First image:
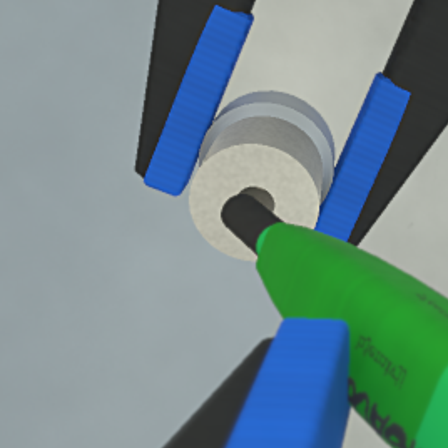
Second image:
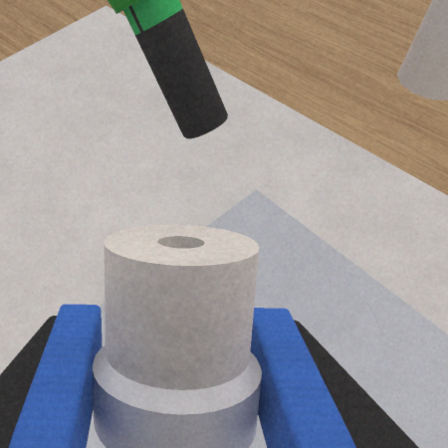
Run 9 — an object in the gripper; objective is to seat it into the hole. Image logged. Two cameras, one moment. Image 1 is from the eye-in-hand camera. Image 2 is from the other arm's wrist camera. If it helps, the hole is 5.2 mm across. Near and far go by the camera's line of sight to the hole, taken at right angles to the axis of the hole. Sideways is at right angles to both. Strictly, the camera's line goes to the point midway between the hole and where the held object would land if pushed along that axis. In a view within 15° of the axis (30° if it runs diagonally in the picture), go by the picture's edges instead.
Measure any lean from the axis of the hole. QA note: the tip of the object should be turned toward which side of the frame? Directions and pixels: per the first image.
Right
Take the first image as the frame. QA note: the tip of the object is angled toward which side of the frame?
Left
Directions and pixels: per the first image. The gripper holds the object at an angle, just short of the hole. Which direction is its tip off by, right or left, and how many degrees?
Left, 29 degrees
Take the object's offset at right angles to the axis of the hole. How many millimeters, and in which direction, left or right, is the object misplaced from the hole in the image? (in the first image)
1.5 mm, left
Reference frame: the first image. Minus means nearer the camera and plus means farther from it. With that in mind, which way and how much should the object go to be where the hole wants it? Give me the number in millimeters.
+3.9 mm
